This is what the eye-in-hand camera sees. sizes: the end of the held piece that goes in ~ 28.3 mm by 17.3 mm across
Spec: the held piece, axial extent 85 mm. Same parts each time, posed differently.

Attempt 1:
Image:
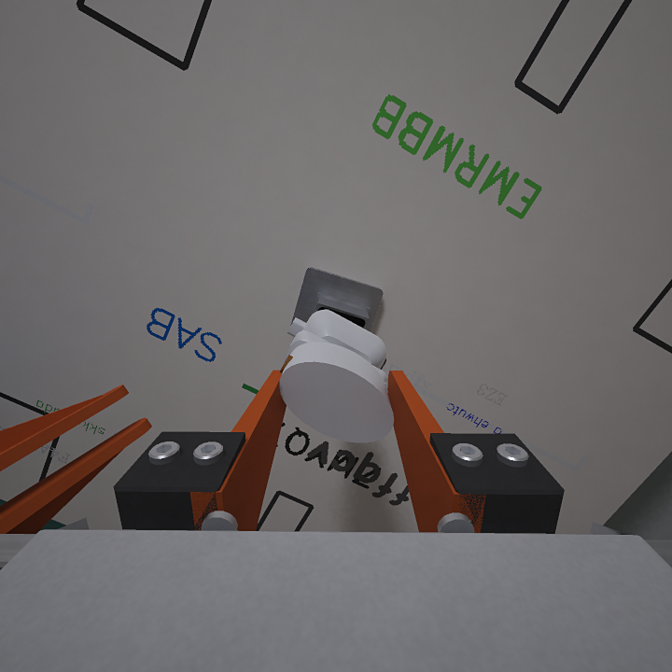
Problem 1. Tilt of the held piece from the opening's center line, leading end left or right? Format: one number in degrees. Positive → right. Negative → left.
0.8
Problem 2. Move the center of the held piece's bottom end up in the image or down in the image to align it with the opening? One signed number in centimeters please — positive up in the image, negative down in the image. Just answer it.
-0.2
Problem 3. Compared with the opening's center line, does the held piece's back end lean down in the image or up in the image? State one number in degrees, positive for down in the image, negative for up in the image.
-0.5
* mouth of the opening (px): [338, 327]
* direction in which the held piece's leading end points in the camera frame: [0.03, -0.27, 0.96]
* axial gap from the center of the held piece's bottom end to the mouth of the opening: 1.8 cm

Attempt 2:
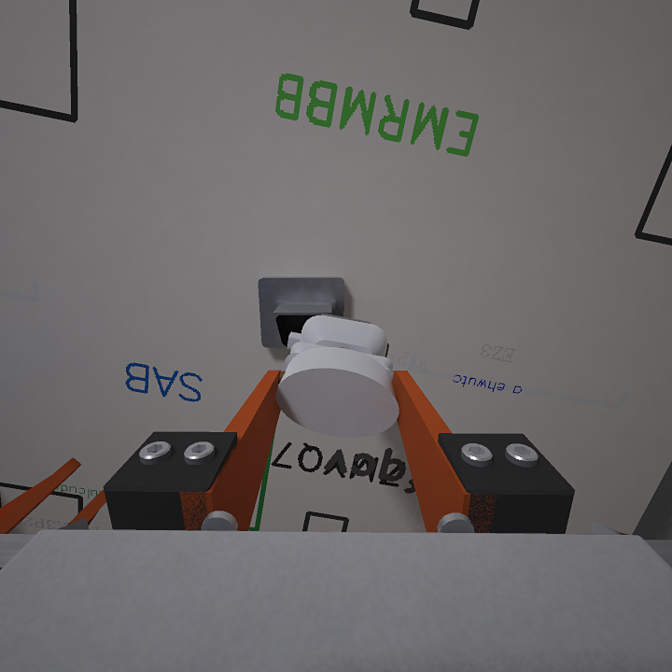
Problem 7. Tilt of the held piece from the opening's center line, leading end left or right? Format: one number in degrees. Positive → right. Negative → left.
2.2
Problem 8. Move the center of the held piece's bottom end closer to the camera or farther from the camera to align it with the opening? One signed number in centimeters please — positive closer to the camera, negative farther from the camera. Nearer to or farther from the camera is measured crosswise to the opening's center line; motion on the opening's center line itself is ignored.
-0.4
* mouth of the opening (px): [302, 331]
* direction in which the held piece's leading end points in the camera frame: [0.05, -0.27, 0.96]
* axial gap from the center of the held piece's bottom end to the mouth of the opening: 0.2 cm

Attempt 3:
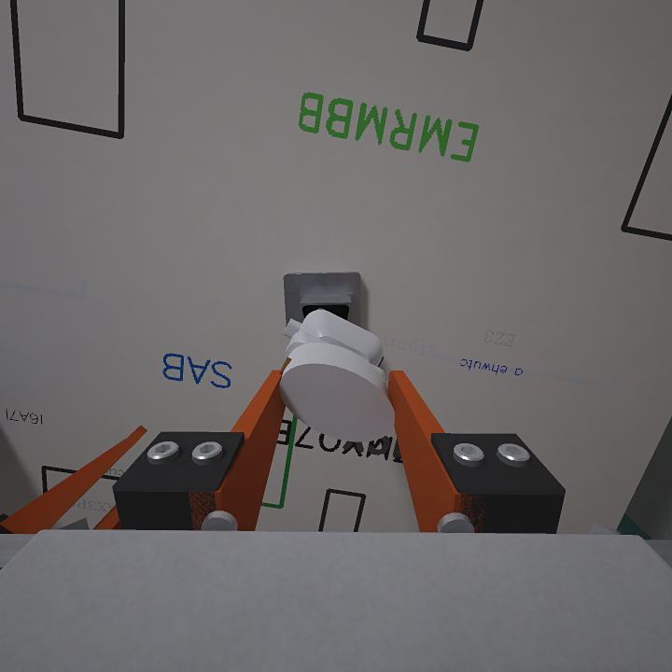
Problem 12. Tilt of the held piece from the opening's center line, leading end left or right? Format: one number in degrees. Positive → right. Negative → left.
-1.2
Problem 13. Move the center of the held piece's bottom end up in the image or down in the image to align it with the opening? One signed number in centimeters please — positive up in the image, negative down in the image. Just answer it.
0.0
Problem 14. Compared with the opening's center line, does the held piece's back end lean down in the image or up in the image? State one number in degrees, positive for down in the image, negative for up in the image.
0.4
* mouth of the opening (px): [325, 319]
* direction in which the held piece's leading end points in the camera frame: [-0.01, -0.28, 0.96]
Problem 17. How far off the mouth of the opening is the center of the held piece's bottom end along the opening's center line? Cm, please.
Hard to tell when looking along the axis: probably 2.4 to 4.7 cm. A side view would settle it.

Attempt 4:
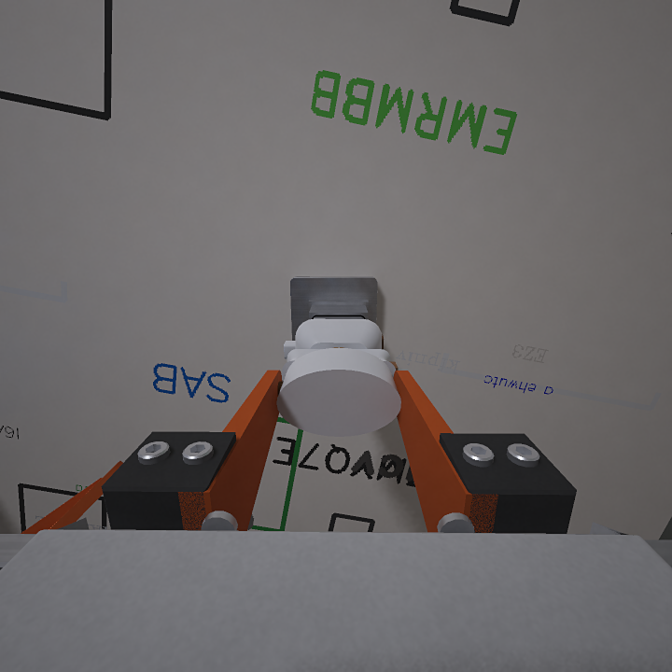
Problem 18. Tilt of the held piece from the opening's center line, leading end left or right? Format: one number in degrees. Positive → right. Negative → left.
0.0
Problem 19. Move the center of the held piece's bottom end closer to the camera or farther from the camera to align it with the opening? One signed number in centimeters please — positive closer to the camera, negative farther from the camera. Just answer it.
0.0
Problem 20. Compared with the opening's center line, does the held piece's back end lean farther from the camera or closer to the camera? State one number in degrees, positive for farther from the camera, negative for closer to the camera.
0.0
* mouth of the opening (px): [338, 331]
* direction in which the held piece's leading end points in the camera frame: [0.01, -0.28, 0.96]
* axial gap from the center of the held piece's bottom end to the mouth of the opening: 0.0 cm

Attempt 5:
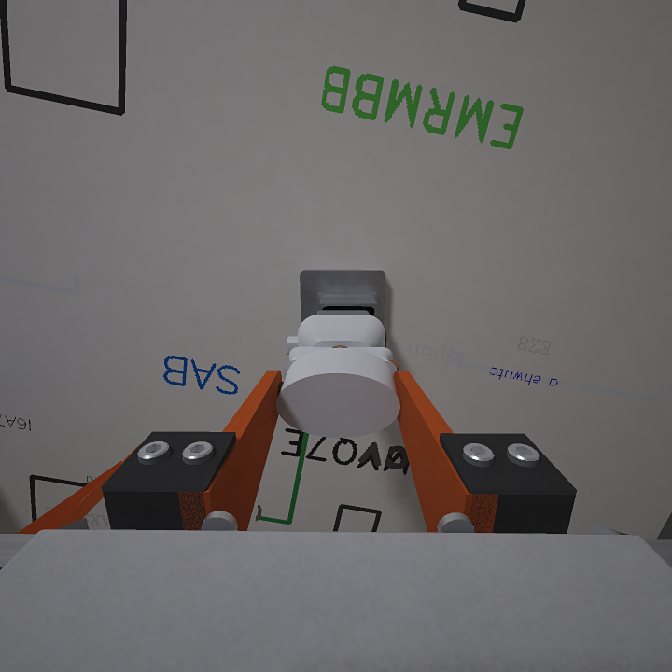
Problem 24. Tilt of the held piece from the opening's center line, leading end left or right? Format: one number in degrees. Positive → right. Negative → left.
1.9
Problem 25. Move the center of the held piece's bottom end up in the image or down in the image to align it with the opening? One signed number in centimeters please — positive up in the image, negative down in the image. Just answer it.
0.0
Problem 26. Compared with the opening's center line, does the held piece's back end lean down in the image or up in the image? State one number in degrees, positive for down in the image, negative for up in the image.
3.2
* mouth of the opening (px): [348, 322]
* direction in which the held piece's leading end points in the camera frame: [0.05, -0.33, 0.94]
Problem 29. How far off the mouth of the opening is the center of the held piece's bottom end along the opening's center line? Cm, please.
Hard to tell when looking along the axis: probably 0.2 to 2.3 cm. A side view would settle it.

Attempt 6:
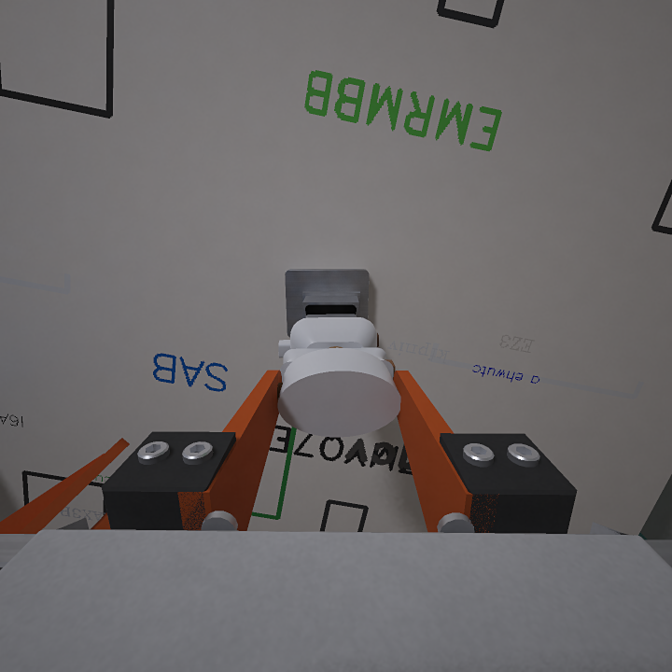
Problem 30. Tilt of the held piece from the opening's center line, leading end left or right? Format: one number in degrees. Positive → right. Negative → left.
-3.0
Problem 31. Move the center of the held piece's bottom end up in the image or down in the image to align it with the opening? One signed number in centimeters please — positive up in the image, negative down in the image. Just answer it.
0.2
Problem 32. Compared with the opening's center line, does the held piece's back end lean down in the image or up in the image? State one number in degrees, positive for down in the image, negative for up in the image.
1.3
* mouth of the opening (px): [330, 320]
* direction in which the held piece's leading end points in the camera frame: [-0.04, -0.30, 0.95]
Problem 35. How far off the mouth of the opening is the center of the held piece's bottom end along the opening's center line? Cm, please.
Hard to tell when looking along the axis: probably 0.7 to 2.8 cm. A side view would settle it.

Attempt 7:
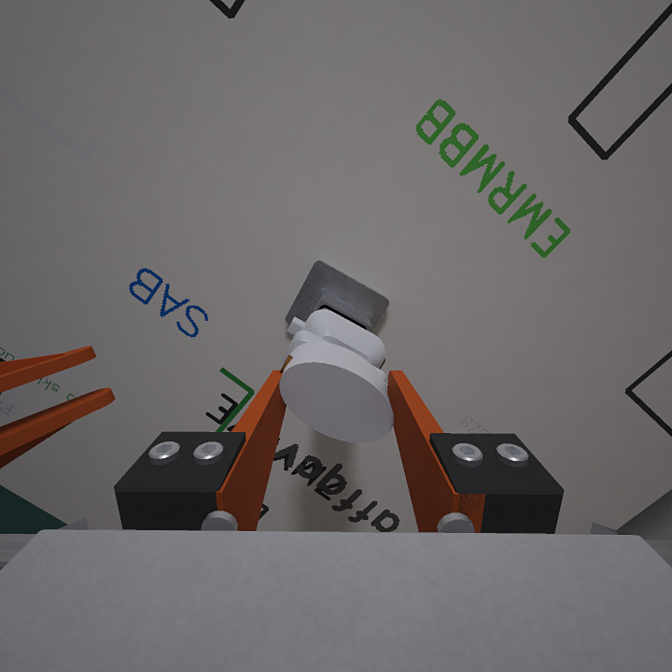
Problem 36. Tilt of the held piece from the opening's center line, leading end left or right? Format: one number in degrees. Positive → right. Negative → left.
0.1
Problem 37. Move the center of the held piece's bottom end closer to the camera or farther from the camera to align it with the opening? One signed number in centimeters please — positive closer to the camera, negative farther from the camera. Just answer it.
0.0
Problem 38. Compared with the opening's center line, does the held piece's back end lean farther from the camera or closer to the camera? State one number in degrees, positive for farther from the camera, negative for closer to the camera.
-0.1
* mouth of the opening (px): [337, 329]
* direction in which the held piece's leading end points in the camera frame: [0.02, -0.28, 0.96]
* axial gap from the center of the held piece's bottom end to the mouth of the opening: 0.4 cm

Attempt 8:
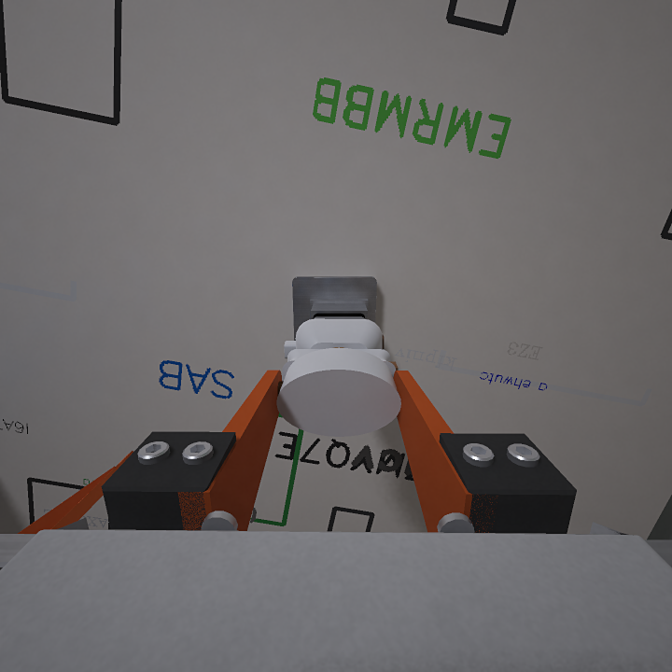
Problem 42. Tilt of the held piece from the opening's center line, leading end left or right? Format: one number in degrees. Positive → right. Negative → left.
0.3
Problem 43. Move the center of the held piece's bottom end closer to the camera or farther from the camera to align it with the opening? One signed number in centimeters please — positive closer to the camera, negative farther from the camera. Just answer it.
-0.1
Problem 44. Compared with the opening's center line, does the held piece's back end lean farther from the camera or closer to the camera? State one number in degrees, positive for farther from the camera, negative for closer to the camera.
0.0
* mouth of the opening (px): [339, 328]
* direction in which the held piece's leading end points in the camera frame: [0.02, -0.28, 0.96]
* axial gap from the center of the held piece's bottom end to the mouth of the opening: 0.8 cm
